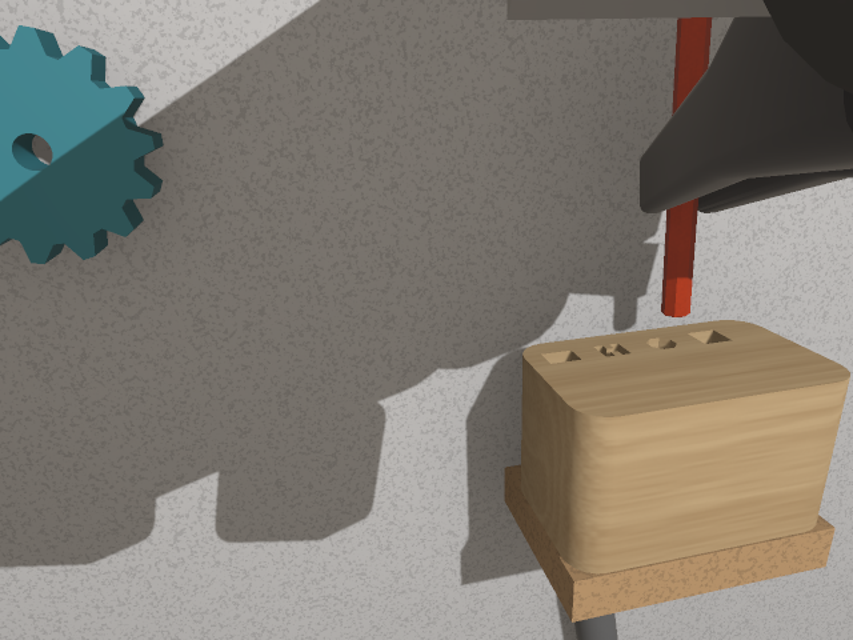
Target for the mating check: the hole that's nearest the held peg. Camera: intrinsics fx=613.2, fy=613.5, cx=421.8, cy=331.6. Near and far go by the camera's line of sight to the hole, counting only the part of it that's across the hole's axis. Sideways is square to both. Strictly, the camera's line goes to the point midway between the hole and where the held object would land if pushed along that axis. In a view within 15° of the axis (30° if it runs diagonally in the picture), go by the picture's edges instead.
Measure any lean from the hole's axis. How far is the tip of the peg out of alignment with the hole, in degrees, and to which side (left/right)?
2.3 degrees, right
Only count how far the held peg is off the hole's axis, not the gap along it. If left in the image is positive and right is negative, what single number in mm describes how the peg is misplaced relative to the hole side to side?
-3 mm
